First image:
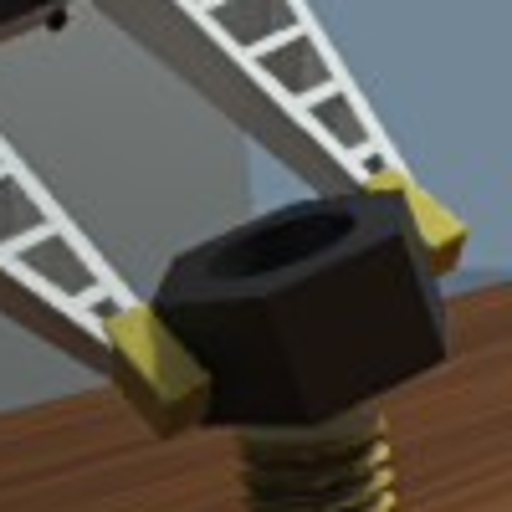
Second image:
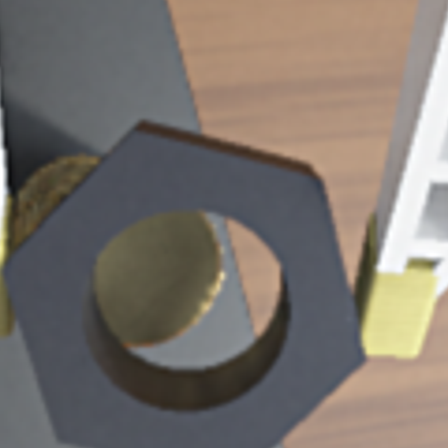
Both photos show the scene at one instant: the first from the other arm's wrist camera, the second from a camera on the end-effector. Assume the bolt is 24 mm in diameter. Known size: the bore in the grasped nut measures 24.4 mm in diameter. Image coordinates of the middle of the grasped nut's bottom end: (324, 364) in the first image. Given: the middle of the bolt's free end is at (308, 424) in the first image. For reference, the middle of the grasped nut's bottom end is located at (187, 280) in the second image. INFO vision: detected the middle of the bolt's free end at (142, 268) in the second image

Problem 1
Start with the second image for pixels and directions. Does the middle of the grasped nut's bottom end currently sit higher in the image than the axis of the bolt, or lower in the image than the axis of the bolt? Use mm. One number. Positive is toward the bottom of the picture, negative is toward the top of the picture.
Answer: 0
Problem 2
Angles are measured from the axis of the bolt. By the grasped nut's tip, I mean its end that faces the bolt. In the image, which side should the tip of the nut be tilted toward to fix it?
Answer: Left
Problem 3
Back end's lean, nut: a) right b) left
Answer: b
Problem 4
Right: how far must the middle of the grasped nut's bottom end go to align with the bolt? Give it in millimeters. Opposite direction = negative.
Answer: -4
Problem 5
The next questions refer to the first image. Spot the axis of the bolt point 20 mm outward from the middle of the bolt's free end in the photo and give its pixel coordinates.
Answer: (294, 294)
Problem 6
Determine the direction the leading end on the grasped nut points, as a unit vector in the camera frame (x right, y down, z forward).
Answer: [0.36, 0.92, 0.17]
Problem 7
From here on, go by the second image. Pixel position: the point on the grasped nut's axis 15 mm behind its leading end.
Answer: (186, 303)
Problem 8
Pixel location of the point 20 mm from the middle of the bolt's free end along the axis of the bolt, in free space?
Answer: (181, 297)
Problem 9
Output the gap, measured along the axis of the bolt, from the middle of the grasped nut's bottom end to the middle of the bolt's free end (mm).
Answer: 8
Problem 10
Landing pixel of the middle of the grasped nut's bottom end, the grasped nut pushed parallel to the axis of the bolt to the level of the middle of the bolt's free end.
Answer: (170, 268)
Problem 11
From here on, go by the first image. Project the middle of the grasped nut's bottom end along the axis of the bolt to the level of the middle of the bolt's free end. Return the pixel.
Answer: (330, 418)
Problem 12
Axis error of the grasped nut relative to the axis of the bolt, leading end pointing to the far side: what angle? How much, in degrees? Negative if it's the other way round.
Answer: +10
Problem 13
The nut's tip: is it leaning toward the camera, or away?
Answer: away
